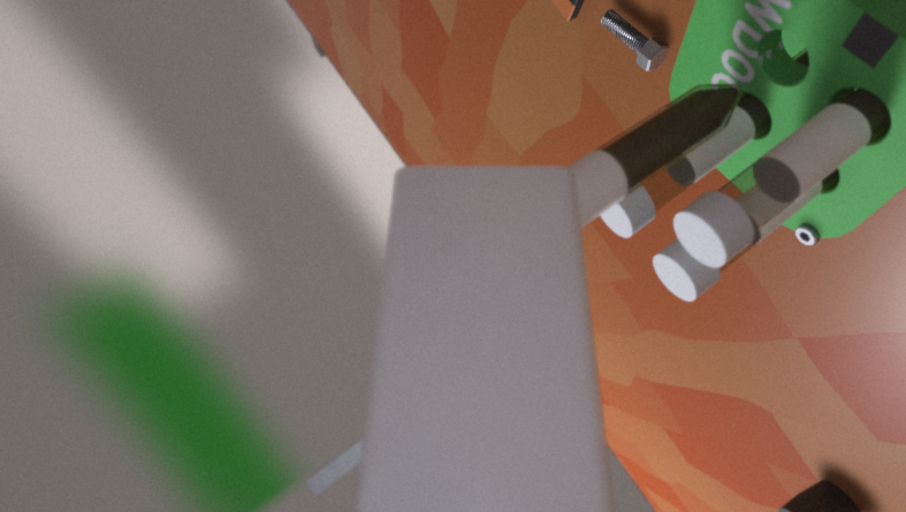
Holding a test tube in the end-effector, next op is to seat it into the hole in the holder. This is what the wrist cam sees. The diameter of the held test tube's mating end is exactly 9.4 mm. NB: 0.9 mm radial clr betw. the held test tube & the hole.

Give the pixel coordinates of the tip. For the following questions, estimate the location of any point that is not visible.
(736, 90)

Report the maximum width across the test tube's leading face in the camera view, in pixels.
13

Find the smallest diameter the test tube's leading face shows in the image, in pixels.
11

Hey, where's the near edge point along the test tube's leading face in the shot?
(740, 86)

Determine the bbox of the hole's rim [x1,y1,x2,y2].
[756, 30, 807, 85]

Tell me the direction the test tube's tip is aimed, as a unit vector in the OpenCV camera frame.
[0.78, -0.52, 0.35]

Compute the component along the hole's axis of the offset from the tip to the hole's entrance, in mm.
11.8

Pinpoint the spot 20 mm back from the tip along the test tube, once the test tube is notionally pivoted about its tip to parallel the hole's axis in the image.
(656, 147)

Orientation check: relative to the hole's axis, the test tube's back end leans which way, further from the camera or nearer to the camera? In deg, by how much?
10.1° nearer

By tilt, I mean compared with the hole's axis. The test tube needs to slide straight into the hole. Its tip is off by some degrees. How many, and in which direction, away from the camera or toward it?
10.1 degrees, away from the camera.
